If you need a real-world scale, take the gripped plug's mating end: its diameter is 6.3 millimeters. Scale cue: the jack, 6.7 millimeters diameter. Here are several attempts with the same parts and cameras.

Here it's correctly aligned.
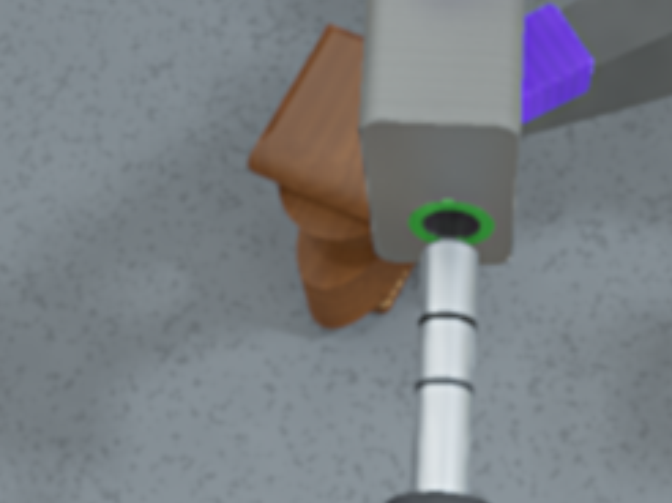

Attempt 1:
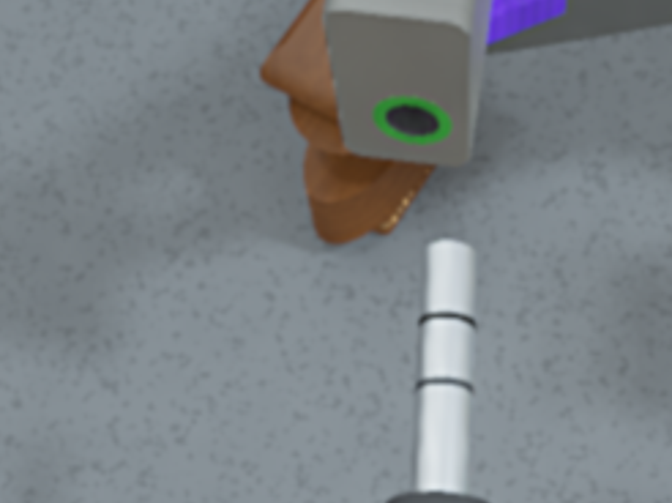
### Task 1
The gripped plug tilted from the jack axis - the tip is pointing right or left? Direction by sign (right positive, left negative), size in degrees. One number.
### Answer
-5
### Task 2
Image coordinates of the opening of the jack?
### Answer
(412,120)
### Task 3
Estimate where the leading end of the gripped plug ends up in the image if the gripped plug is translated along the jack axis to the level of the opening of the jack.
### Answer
(472,91)
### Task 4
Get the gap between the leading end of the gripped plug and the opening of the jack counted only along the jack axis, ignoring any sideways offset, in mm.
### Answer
19.7

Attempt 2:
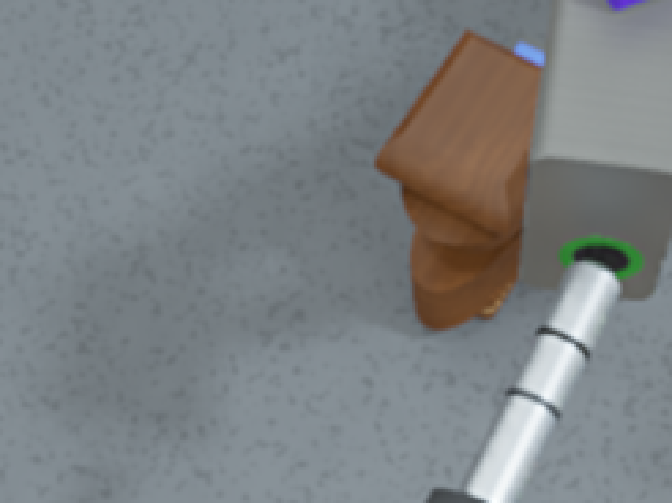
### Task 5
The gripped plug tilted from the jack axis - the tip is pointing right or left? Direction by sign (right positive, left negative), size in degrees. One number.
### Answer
+18
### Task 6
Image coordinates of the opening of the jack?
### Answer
(600,259)
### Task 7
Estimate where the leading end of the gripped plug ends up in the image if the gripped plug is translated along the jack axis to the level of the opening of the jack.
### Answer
(601,244)
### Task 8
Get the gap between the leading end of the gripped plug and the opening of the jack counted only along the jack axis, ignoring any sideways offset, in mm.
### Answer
3.5

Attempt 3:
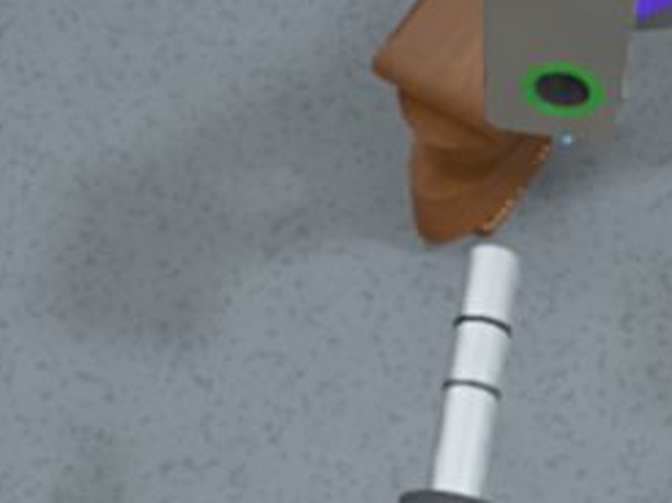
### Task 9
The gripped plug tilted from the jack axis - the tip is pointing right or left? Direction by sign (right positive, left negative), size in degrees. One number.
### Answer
0
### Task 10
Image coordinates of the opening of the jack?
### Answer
(561,90)
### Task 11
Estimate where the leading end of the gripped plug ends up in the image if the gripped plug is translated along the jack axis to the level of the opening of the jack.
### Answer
(523,90)
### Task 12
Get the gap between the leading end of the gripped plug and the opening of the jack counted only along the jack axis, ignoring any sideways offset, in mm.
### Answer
21.0

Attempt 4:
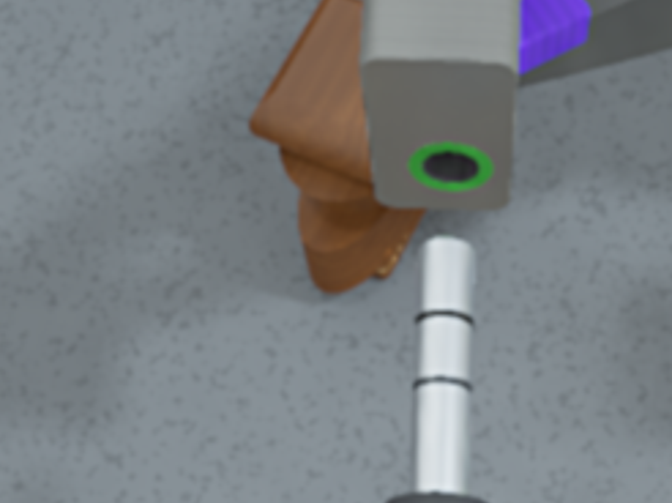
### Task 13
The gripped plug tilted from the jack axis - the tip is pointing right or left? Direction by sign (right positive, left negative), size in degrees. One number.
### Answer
-1
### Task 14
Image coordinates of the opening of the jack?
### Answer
(450,167)
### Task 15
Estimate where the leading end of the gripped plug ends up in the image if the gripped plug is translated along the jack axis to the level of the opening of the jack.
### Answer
(450,161)
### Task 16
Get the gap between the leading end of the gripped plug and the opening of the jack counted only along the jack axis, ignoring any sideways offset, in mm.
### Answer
10.3

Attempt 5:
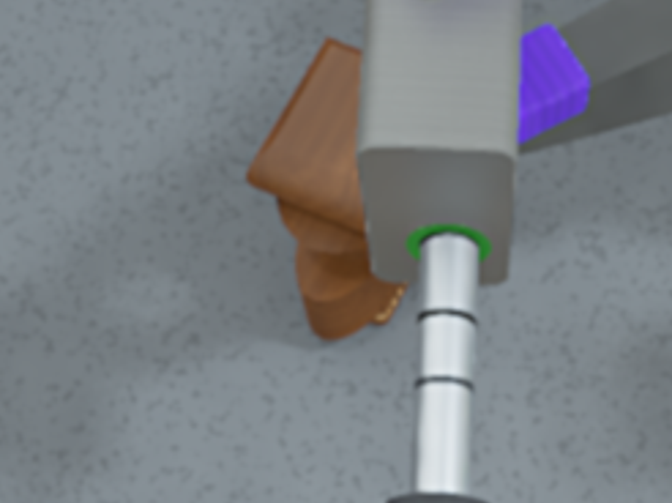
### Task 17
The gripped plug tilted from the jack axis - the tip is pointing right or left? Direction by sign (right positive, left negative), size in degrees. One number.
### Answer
0
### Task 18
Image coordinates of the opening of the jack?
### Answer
(448,246)
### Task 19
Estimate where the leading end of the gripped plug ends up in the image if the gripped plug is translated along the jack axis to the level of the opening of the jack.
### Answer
(450,235)
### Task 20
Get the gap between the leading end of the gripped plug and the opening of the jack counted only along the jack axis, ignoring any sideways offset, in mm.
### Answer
0.9

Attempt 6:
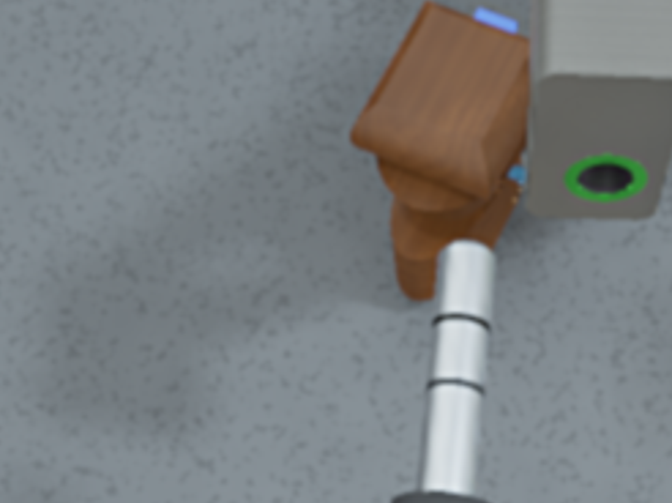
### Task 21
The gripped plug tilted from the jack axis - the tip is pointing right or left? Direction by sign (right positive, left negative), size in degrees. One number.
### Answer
+3
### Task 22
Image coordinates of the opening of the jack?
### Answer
(605,178)
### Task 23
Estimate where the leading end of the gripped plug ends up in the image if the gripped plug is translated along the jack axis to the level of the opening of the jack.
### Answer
(471,157)
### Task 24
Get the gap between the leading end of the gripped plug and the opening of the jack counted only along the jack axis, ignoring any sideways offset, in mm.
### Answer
11.7

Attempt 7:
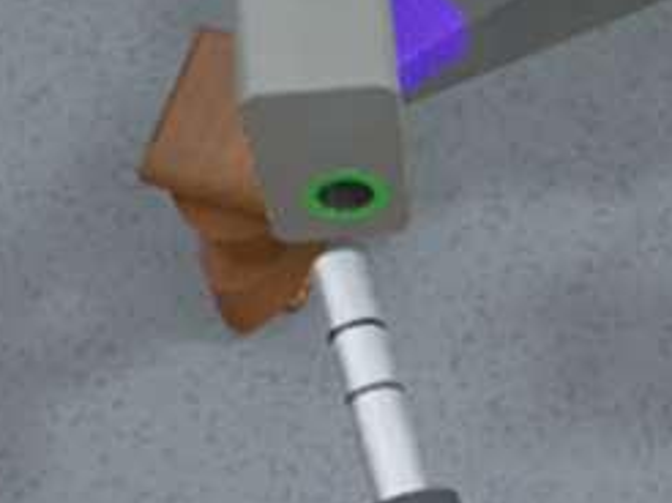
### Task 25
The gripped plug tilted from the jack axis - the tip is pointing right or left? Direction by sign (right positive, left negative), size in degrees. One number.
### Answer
-10
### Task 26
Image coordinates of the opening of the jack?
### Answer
(345,195)
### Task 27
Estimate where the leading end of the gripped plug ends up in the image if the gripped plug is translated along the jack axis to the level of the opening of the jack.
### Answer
(330,203)
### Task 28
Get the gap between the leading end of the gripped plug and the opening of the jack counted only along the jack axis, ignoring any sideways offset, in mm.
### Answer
7.0
